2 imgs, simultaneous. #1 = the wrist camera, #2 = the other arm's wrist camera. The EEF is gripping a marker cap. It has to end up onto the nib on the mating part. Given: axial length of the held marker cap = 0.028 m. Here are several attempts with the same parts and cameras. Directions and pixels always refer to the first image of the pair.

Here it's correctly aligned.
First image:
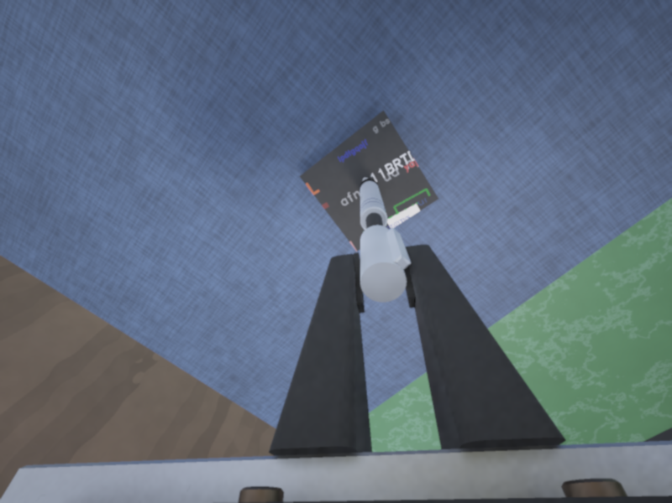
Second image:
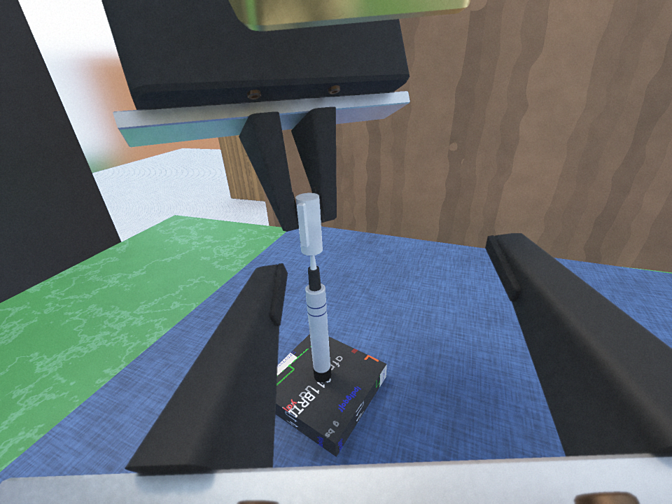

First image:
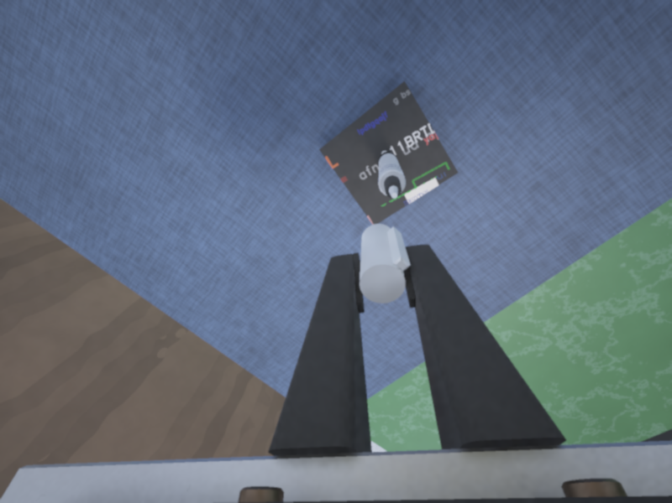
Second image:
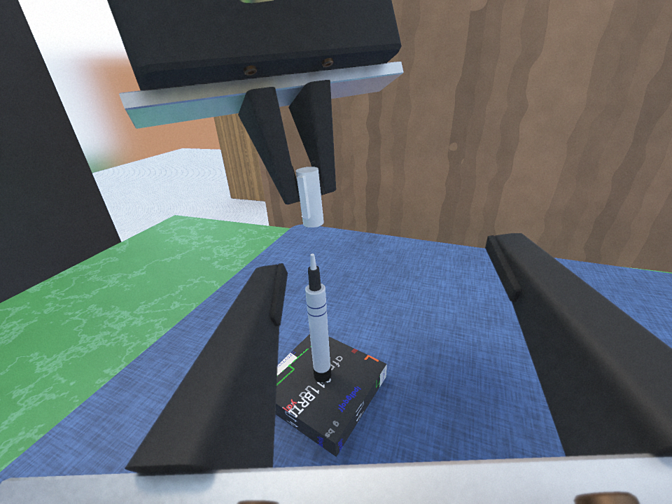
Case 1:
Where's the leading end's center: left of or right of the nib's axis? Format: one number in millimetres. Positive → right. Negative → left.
-6.3

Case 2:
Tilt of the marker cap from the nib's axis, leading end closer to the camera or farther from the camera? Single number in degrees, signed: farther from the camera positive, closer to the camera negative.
-1
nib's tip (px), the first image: (394, 195)
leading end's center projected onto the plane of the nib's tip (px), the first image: (378, 227)
